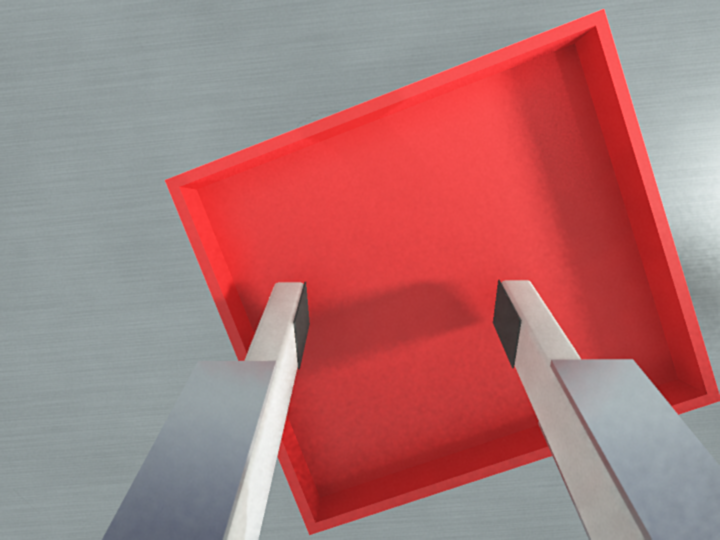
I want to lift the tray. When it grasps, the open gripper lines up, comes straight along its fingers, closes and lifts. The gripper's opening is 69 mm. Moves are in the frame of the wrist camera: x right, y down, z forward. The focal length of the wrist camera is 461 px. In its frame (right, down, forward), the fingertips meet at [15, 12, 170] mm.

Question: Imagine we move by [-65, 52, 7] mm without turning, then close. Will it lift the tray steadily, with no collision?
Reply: Yes.
